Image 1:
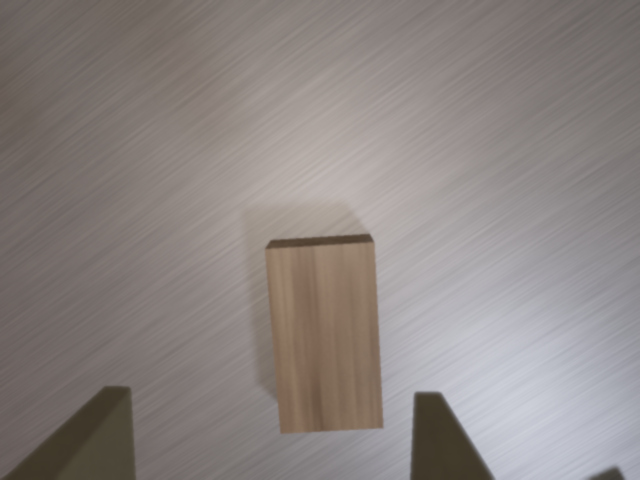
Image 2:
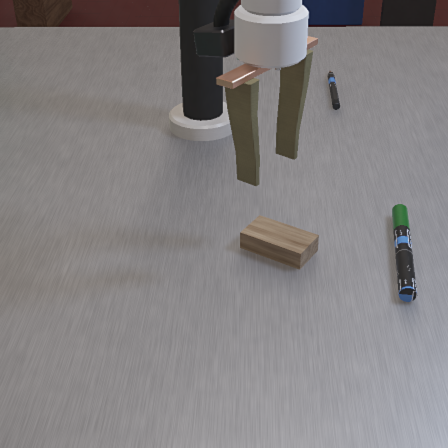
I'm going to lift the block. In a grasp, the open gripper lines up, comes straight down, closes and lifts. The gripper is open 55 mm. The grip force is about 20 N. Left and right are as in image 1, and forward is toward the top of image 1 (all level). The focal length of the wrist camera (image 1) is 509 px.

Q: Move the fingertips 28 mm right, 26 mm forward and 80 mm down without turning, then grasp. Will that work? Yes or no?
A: No

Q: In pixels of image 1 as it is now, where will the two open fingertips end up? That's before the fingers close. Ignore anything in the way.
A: (298, 240) and (458, 242)

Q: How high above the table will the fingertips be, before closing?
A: 13 mm

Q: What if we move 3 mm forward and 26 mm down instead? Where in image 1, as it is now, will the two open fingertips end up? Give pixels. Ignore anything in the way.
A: (171, 369) and (394, 373)

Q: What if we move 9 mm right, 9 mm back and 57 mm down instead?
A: (234, 362) and (411, 365)
